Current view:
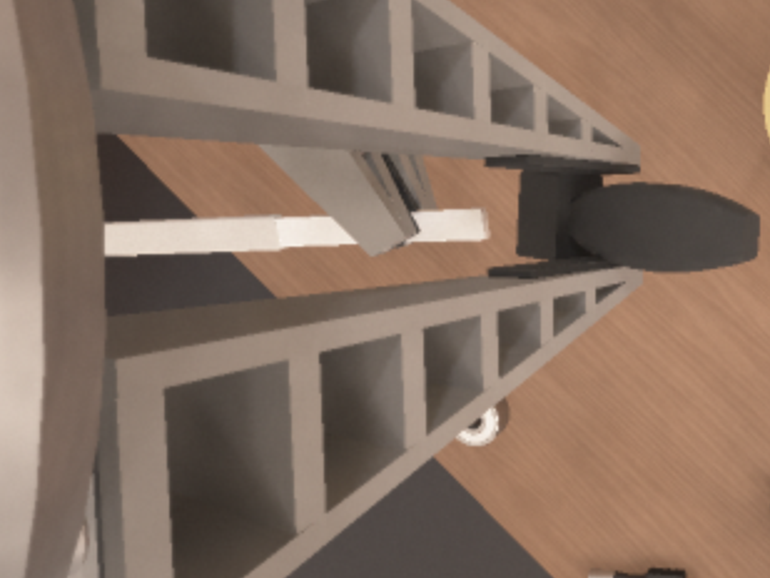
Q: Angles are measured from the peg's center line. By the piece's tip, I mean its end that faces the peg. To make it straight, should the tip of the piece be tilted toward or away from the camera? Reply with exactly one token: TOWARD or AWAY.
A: TOWARD
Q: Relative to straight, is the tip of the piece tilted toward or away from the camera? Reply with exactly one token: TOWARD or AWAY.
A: AWAY
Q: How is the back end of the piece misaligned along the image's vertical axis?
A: Tilted down
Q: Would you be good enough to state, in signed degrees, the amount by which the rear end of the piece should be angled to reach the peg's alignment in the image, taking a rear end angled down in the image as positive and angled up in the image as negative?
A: -7°
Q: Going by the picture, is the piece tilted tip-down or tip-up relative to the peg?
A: tip-up
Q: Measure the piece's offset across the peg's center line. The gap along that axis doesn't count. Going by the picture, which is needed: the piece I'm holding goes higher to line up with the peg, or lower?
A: lower
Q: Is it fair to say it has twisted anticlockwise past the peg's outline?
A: No
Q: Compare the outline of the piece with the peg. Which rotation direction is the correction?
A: Counterclockwise
